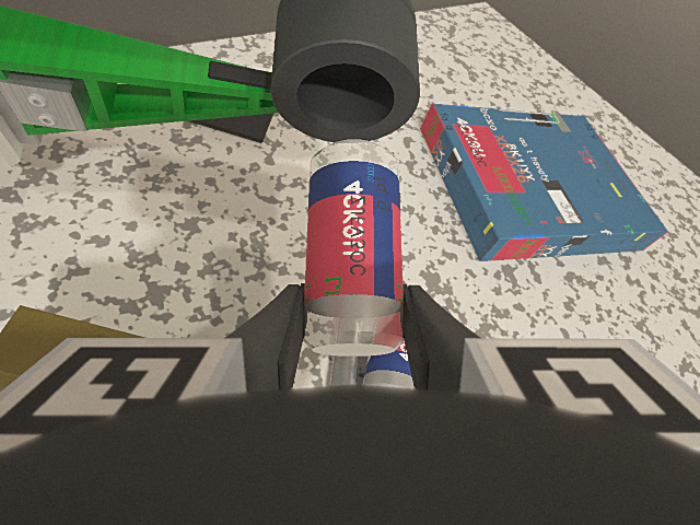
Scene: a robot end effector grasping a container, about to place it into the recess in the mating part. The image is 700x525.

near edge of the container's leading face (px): (355, 139)
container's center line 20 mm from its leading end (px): (354, 237)
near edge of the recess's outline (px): (345, 63)

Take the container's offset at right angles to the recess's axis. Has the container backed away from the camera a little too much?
Yes

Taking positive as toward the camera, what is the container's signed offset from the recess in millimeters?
-4.4 mm

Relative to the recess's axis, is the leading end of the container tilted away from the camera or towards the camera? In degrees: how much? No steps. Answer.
1° towards
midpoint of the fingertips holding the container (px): (353, 302)
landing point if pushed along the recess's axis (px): (354, 112)
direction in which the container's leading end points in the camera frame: [0.00, -0.94, 0.33]
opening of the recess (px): (345, 100)
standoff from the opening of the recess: 13.9 mm
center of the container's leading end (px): (354, 160)
